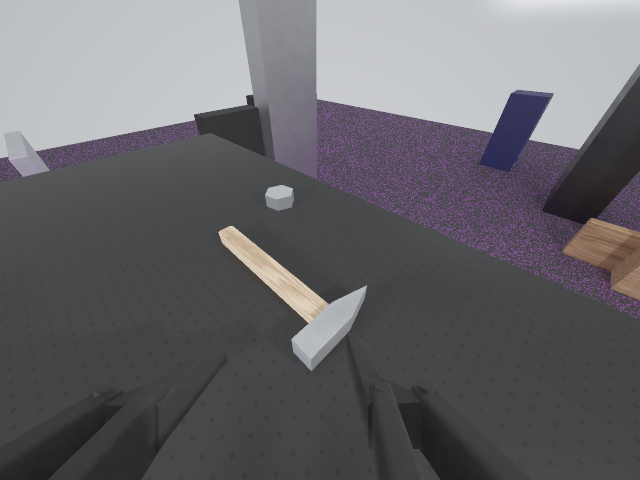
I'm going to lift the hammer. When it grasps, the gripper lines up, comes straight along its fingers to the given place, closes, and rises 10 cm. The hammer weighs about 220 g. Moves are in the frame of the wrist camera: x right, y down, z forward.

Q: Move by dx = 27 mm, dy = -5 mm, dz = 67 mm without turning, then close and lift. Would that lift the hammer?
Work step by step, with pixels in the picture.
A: Open fingertips: (290, 304) and (369, 304)
Their height above the table: 16 mm
Way in: clear.
The fingers overlap it by 15 mm from their tips.
They meet a corner or a slope.
That's too steep for friction to hold.
Answer: No

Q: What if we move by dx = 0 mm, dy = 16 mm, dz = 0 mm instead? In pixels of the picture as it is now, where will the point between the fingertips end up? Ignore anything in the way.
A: (286, 375)

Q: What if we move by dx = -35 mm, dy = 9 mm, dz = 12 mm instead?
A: (230, 353)
